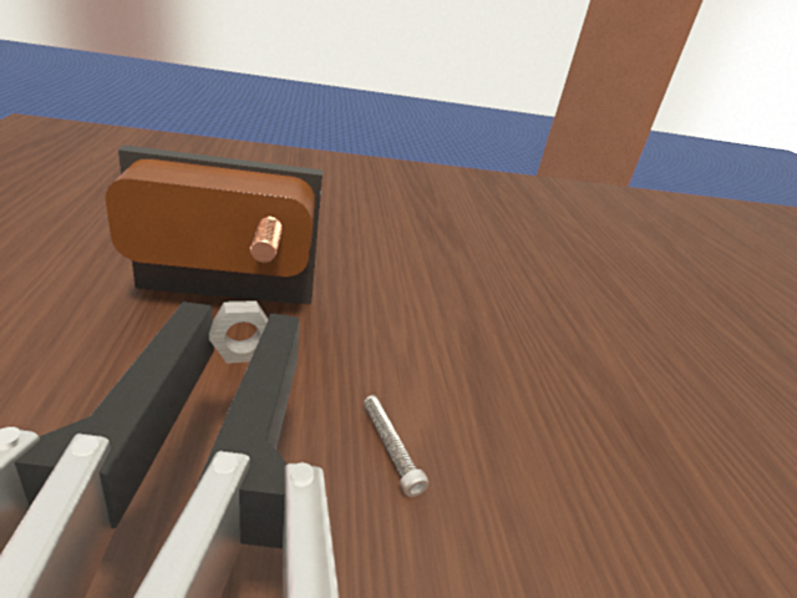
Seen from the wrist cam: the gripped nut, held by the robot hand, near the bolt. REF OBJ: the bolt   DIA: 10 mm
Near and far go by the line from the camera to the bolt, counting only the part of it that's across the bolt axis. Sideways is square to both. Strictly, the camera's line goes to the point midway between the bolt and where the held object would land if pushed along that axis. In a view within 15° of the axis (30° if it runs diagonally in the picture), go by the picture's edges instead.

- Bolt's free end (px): [263, 251]
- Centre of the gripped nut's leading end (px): [240, 325]
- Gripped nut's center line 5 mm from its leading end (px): [241, 332]
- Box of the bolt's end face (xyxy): [250, 240, 275, 262]
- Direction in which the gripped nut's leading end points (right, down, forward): [-0.33, -0.37, 0.87]
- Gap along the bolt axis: 0.0496 m
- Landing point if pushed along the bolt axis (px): [263, 251]

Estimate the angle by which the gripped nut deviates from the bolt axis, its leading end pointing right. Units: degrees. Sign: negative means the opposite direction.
-11

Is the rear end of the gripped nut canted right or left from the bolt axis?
Right

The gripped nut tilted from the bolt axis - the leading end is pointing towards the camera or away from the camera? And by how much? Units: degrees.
Away, 15 deg

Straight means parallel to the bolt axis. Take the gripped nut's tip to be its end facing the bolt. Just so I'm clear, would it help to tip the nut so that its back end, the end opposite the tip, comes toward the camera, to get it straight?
No
